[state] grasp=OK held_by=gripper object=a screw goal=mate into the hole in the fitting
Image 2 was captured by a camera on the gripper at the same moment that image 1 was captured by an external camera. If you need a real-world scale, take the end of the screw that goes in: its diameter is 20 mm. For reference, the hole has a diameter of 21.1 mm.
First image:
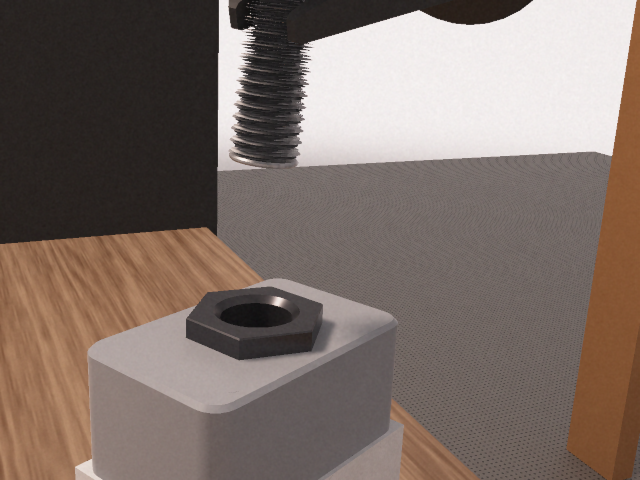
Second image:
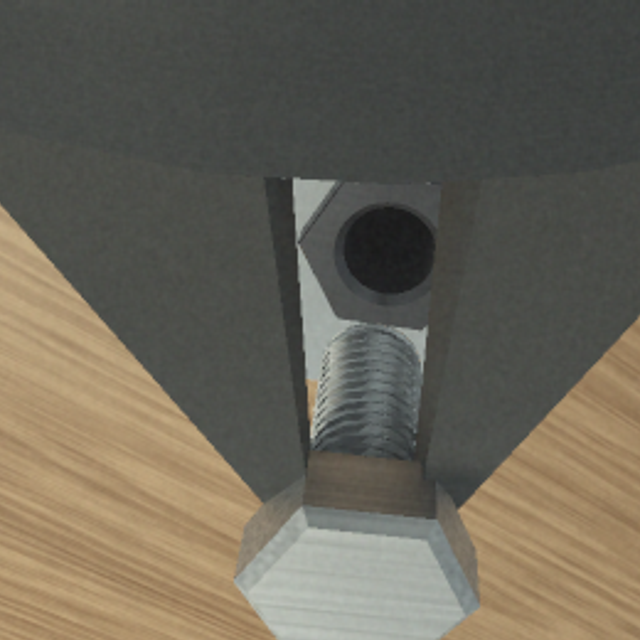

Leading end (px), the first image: (263, 161)
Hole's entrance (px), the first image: (256, 310)
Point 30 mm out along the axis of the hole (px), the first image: (259, 210)
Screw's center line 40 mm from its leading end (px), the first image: (281, 12)
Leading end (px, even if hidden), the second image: (371, 367)
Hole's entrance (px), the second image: (388, 256)
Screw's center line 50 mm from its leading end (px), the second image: (360, 541)
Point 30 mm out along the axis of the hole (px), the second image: (377, 332)
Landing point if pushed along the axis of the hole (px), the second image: (389, 251)
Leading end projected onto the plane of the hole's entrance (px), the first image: (259, 308)
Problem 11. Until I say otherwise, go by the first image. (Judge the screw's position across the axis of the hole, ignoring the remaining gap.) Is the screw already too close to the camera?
No
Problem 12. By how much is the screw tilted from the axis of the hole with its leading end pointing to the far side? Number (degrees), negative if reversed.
-1
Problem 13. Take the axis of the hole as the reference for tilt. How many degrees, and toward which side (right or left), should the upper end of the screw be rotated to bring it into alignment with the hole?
5° to the left
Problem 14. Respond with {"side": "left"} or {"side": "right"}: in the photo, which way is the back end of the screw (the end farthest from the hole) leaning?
{"side": "right"}
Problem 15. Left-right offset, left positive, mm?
-0.8 mm
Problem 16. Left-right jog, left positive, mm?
0.8 mm
